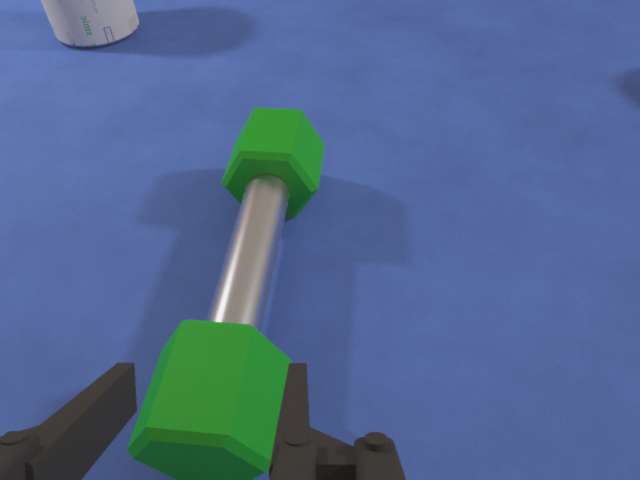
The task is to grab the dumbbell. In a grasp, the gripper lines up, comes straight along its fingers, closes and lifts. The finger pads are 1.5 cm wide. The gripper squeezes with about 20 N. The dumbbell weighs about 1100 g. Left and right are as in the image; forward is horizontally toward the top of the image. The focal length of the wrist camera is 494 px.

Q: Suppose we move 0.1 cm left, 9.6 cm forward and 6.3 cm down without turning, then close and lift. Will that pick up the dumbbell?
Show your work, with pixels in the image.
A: Open fingertips: [215, 267] and [301, 267]
Their height above the table: 1.1 cm
Way in: clear.
The fingers overlap it by 4.7 cm from their tips.
Width at the pads: 2.8 cm
Once gripped, the pads press on it about 20° from head-on.
Weight: about 1100 g
Center of mass: [251, 258]
The pads can hold that.
Answer: Yes

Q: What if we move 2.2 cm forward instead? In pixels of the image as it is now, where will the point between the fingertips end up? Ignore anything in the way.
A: [222, 323]

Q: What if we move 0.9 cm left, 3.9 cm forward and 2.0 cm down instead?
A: [211, 313]

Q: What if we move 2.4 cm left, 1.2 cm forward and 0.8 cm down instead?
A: [145, 363]

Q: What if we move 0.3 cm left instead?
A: [201, 387]
